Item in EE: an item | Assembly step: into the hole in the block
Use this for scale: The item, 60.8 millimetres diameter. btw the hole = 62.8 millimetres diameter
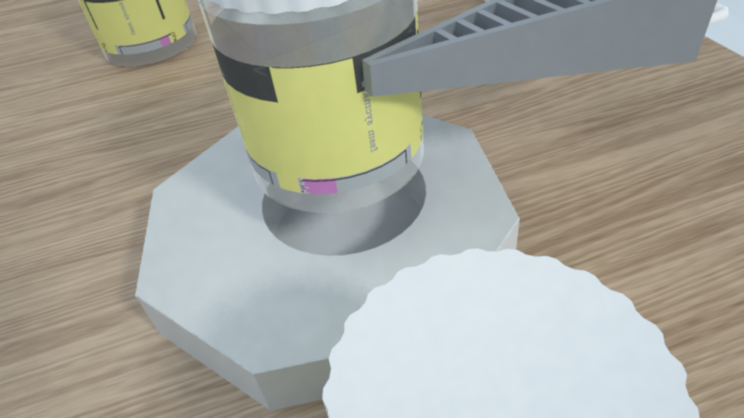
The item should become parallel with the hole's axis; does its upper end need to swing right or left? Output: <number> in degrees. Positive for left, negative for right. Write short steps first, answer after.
Leading end at [339, 157]
50 mm back along its center line: [315, 26]
If it were straight, that would be at [315, 26]
The difference has a component of 0.1 px right
At about 3.37 px/mm, that's 0.1 / 3.37 = 0.0 mm
Its upper end leans asin(0.0 / 50) = 0° that way
Final answer: 0
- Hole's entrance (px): [343, 193]
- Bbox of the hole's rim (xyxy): [261, 143, 426, 255]
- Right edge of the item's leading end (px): [416, 144]
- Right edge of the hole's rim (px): [424, 179]
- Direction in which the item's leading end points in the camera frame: [0.10, 0.72, 0.69]
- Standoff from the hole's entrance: 17.5 mm
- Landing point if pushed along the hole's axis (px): [345, 193]
